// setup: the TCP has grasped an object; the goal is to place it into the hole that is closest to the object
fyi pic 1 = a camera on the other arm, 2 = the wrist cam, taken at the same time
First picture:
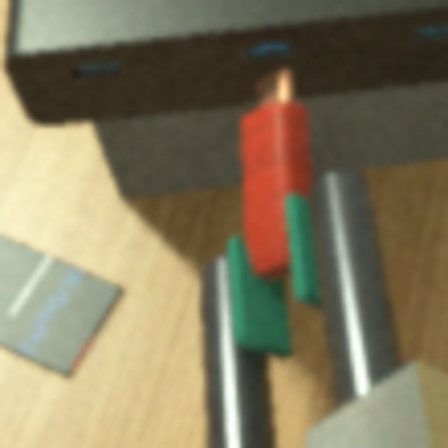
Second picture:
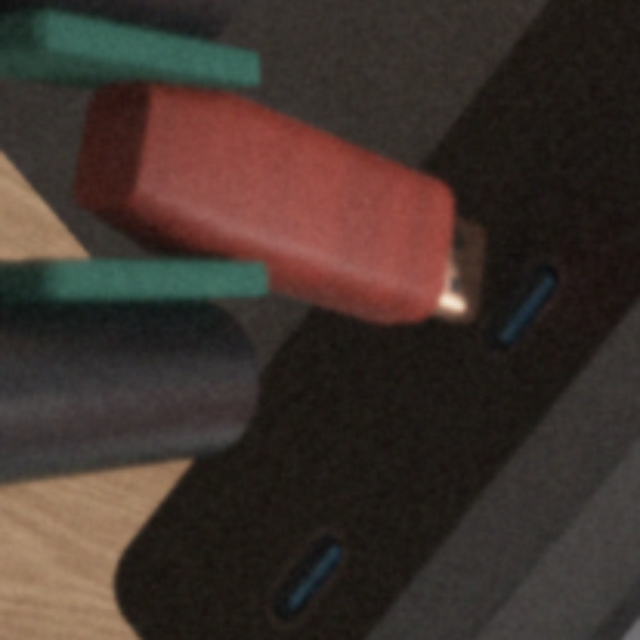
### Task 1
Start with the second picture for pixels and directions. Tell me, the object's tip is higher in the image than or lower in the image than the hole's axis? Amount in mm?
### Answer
1.9 mm higher

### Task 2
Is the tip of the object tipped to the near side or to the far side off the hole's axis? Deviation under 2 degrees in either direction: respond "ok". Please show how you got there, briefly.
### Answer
If it were straight, the object would be seen about 36° from end-on
It's seen about 43° from end-on
Its back end leans 43 - 36 = 7° to the far side, so its tip points to the near side
So: Near side

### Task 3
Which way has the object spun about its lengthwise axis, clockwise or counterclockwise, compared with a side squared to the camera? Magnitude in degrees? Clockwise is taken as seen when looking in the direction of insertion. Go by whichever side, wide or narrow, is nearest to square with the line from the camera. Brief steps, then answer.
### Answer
Across its tip, its midline runs from [466, 323] to [477, 226]
Square to the camera, that would run from [453, 321] to [490, 227]
So it's rolled about 19° counterclockwise
So: 19 degrees counterclockwise

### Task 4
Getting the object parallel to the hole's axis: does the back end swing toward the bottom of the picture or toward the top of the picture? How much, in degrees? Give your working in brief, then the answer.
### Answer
Tip at [471, 274]
30 mm back along its center line: [172, 165]
If it were straight, that would be at [197, 220]
The difference has a component of 49.9 px toward the top of the picture
At about 15.25 px/mm, that's 49.9 / 15.25 = 3.3 mm
Its back end leans asin(3.3 / 30) = 6° that way, so its tip points toward the bottom of the picture
So: 6 degrees down

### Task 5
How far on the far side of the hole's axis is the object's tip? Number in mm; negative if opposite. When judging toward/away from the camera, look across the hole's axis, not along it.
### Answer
3.3

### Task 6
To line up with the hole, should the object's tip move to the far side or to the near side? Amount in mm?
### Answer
3.3 mm to the near side

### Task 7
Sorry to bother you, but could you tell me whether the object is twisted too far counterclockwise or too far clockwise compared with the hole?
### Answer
Counterclockwise

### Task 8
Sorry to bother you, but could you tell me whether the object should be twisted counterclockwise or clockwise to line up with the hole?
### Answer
Clockwise
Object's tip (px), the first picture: [273, 77]
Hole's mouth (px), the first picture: [270, 52]
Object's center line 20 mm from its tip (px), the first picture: [278, 184]
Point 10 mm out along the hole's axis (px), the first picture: [273, 99]
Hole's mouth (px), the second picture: [521, 308]
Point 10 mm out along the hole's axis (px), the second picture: [447, 295]
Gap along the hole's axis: 2.9 mm
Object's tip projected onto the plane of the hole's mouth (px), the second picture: [492, 278]
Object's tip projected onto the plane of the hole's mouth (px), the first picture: [272, 64]
